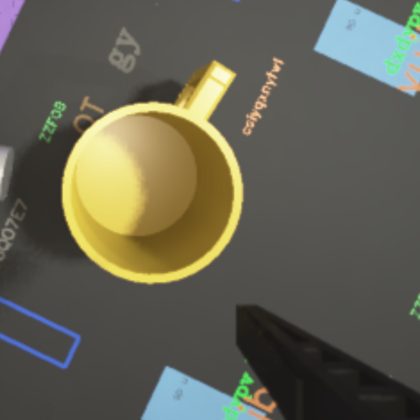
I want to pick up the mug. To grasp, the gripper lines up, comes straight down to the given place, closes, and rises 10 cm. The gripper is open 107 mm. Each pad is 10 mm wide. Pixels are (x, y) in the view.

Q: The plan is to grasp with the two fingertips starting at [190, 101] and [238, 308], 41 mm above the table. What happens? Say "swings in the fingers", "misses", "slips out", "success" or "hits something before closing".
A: hits something before closing
